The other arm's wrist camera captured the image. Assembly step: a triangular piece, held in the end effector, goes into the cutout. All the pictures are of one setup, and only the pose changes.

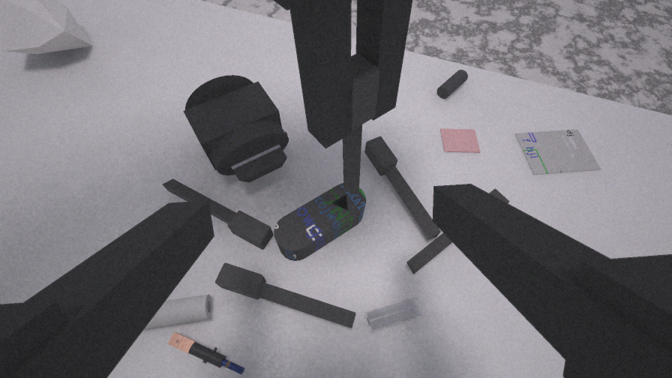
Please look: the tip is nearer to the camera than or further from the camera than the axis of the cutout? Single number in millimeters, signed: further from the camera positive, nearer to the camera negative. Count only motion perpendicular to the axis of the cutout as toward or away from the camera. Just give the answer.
-0.4

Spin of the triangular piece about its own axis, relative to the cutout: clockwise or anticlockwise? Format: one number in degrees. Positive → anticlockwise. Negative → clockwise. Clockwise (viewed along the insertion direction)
2

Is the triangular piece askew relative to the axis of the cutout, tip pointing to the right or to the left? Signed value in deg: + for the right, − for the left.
4
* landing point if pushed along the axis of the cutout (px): (350, 204)
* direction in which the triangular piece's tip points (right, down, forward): [0.03, 0.55, 0.84]

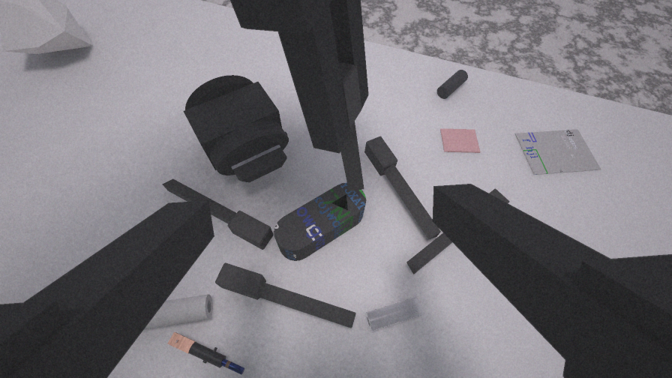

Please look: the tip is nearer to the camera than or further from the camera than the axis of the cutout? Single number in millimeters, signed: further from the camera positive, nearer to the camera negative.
7.2

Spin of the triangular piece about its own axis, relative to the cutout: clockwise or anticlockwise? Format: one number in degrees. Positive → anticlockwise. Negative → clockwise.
29

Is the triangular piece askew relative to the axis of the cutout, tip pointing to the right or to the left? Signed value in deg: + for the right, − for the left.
11
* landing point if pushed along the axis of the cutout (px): (354, 194)
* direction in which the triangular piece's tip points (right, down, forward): [0.15, 0.56, 0.81]

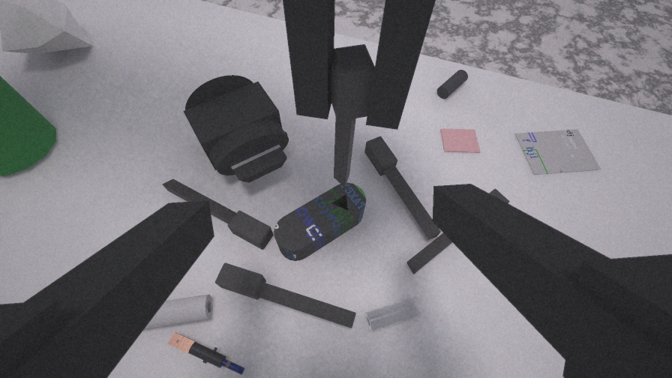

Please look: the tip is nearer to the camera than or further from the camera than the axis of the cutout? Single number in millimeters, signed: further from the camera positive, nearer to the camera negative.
1.4

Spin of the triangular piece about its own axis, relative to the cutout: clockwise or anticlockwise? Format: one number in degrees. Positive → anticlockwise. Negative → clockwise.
-21

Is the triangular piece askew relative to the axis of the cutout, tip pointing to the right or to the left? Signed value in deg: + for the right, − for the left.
0
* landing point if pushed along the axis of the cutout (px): (341, 200)
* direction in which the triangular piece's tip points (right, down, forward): [-0.02, 0.48, 0.88]

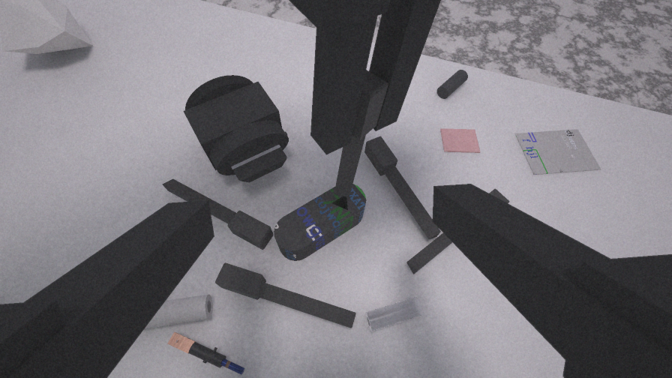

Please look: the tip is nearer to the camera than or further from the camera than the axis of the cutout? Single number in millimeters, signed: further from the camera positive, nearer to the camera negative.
1.9

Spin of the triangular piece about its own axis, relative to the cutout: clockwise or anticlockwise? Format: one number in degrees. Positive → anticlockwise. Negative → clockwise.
15

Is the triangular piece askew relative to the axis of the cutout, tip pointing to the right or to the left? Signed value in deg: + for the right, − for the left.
-4
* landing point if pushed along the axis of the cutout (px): (341, 200)
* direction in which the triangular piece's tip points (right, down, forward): [-0.10, 0.53, 0.84]

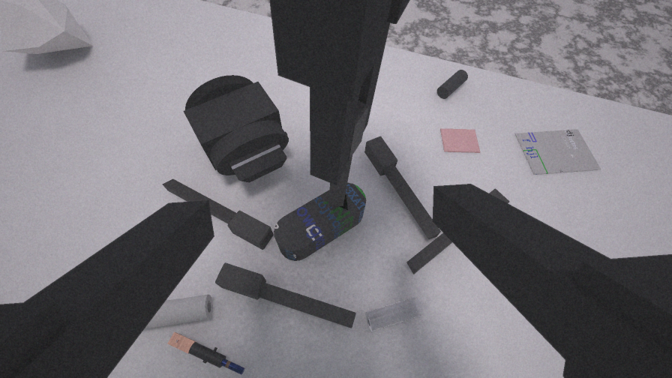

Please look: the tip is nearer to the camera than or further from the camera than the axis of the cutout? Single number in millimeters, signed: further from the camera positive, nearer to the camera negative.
-1.7

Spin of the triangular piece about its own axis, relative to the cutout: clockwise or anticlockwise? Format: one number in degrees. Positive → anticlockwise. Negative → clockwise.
26

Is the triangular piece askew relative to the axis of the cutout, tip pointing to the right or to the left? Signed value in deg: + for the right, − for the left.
-2
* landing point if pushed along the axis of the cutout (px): (335, 204)
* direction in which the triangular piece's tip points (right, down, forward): [-0.07, 0.49, 0.87]

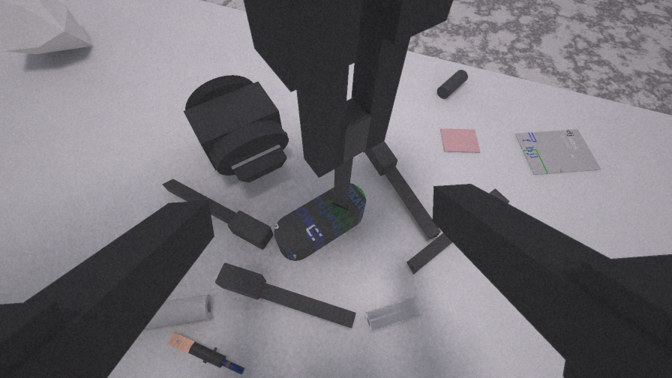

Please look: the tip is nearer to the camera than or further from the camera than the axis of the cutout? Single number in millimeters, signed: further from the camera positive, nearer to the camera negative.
0.0

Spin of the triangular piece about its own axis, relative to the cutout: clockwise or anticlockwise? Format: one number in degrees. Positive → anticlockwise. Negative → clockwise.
0

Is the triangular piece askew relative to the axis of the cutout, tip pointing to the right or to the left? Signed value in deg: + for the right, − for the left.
0
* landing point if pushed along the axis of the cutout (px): (341, 202)
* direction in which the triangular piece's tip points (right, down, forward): [-0.02, 0.48, 0.88]

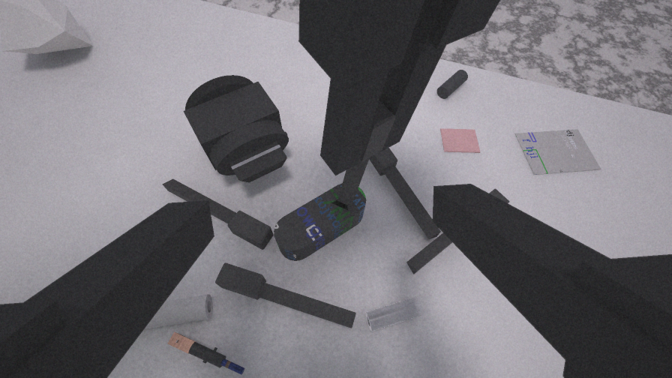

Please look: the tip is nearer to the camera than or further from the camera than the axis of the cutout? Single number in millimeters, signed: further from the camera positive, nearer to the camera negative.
1.5

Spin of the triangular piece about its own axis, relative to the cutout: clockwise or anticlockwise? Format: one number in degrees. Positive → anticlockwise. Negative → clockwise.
3

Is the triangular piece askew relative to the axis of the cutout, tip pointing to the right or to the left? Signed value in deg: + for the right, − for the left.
-6
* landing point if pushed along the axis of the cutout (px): (345, 200)
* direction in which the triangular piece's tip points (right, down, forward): [-0.12, 0.47, 0.87]

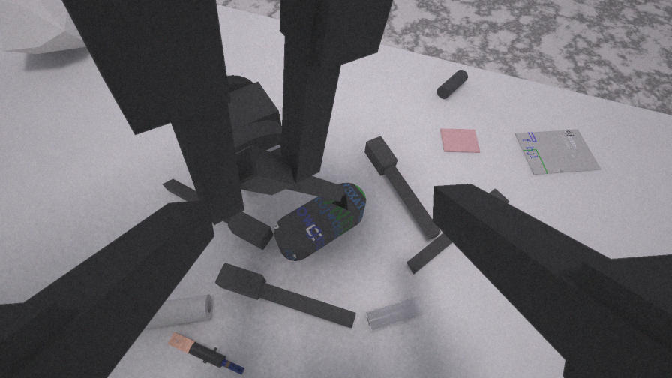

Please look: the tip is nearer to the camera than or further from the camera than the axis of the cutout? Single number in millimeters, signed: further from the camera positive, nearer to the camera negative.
-0.2

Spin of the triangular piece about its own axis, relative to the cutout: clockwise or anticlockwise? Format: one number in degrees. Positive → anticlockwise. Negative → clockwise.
-22

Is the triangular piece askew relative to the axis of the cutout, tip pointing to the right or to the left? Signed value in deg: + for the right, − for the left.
26
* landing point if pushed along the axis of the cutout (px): (337, 202)
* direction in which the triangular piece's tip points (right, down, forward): [0.45, 0.14, 0.88]
